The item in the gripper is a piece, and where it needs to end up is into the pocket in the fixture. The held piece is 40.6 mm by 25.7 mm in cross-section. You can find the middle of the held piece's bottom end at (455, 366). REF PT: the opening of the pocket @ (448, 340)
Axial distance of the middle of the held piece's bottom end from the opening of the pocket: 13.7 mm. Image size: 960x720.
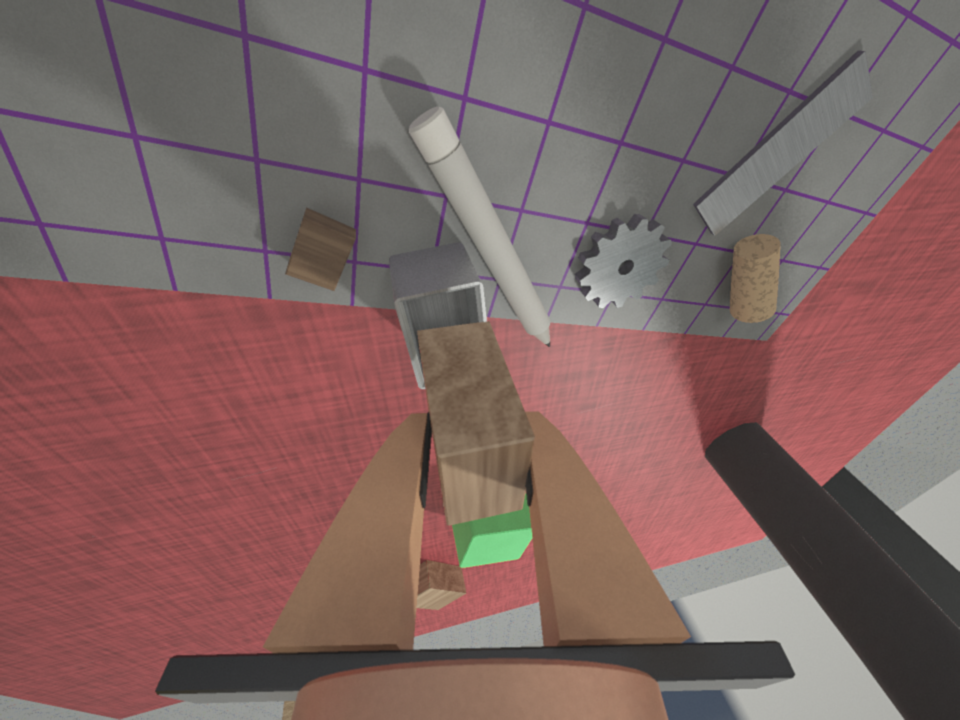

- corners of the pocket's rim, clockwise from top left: (402, 304), (475, 288), (485, 370), (424, 384)
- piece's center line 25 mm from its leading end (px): (468, 415)
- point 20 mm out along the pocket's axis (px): (457, 373)
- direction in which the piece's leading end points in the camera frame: [-0.22, -0.67, 0.71]
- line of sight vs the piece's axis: 45°
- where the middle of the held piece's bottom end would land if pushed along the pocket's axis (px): (449, 344)
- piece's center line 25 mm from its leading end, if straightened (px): (469, 414)
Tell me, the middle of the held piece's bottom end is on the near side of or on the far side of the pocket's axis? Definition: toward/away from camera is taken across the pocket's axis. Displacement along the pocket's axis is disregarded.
far side
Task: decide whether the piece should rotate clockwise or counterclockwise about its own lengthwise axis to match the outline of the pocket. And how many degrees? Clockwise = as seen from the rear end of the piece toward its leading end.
5° counterclockwise
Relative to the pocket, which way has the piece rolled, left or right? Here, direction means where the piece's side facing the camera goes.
right
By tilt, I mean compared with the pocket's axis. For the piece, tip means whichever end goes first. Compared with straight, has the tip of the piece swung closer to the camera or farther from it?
closer
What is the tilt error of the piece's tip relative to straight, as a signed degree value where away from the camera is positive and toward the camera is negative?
-2°
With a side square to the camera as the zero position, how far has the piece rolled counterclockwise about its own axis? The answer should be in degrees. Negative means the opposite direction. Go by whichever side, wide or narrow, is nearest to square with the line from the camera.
-8
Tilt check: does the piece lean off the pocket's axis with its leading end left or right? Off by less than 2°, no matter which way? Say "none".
none
